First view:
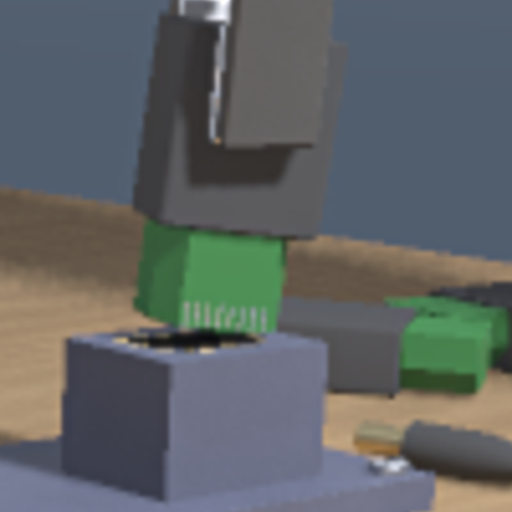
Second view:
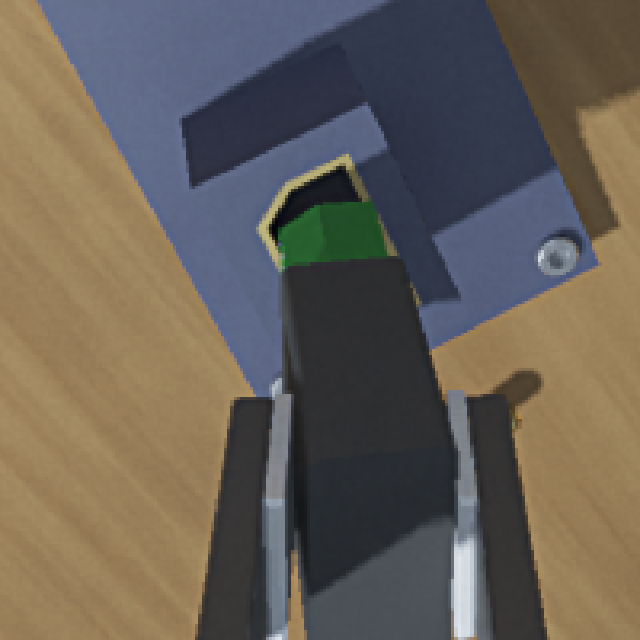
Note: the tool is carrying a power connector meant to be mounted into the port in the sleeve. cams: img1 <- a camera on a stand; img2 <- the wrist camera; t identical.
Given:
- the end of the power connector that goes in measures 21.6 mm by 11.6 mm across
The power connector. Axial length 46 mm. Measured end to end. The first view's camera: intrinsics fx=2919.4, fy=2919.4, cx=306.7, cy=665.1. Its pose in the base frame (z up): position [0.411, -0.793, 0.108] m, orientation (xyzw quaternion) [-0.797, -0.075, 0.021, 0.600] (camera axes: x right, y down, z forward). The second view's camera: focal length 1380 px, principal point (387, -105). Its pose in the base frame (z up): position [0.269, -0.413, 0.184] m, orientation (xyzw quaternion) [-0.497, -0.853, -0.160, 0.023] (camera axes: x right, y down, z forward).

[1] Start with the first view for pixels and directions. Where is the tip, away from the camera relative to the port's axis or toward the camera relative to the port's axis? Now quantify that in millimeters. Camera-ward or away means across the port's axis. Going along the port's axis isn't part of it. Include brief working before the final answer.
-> The first view: tip at (209, 323), port at (197, 340)
The second view: tip at (326, 276), port at (335, 255)
Let g be the gap along the axis, d the offset away from the first view's camera, and s the offset to the right in the first view
s ≈ 1.7 mm
In the first view it looks 2.8 mm out along the axis: 0.98 g + 0.17 d = 2.8
In the second view it looks -1.8 mm across the axis (right is positive): 0.8 d - 0.6 s = -1.8
Solving: g = 3.0 mm, d = -1.0 mm
So: Toward, 1.0 mm

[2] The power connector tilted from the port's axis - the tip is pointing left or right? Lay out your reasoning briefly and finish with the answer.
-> Tip at (209, 323)
20 mm back along its center line: (228, 196)
If it were straight, that would be at (215, 194)
The difference has a component of 13.5 px right
At about 6.49 px/mm, that's 13.5 / 6.49 = 2.1 mm
Its back end leans asin(2.1 / 20) = 6° that way, so its tip points left
So: Left

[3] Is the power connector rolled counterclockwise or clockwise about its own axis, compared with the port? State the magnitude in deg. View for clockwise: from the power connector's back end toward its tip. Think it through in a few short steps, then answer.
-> Across its tip, its midline runs from (144, 317) to (272, 328)
Matched to the port, that would run from (159, 323) to (257, 322)
So it's rolled about 23° clockwise
So: Clockwise, 23°
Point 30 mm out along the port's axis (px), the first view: (206, 147)
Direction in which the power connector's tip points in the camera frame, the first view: [-0.16, 0.95, 0.28]
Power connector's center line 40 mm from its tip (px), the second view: (374, 521)
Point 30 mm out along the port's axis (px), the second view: (380, 395)
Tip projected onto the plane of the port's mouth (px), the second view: (323, 264)
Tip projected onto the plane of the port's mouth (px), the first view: (208, 342)
